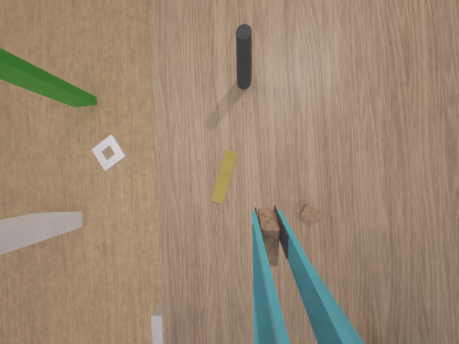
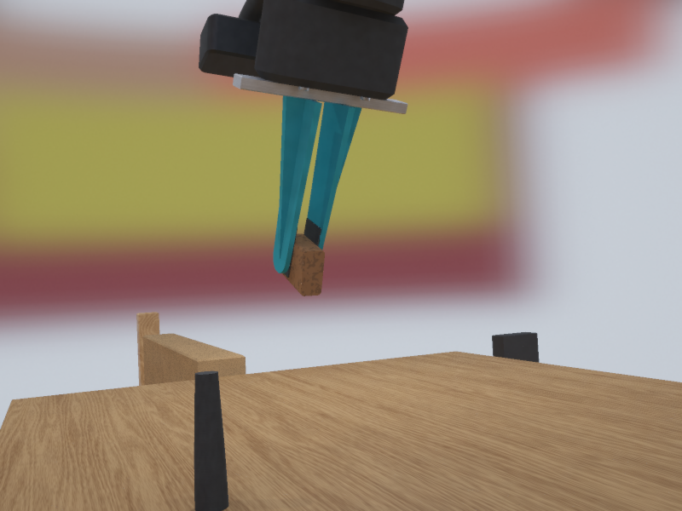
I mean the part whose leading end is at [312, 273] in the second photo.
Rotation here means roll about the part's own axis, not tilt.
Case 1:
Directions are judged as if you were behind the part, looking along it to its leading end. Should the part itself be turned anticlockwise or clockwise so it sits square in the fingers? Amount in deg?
anticlockwise, 4 degrees
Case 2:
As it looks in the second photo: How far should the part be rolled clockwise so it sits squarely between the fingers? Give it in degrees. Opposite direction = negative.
4
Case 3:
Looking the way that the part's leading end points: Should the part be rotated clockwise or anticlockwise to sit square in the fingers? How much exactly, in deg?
anticlockwise, 4 degrees
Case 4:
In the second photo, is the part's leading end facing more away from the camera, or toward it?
toward
